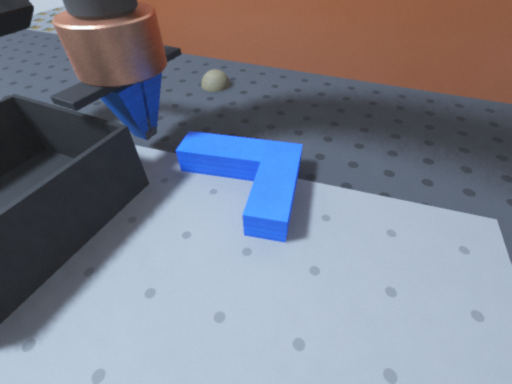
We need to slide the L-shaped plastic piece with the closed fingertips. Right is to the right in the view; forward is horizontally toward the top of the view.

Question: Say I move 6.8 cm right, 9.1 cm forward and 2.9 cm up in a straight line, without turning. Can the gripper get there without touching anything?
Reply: Yes
